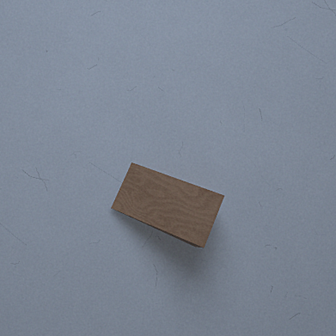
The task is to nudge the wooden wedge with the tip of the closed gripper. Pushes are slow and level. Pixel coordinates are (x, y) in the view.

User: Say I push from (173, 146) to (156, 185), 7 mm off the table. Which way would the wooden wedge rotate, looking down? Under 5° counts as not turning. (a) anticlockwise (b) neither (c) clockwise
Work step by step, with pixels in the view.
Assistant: In the view, it goes mostly down.
The center of mass is at (176, 208).
The push's line passes left of the center of mass.
Pushing down, left of the center of mass, turns it counterclockwise.
Answer: a
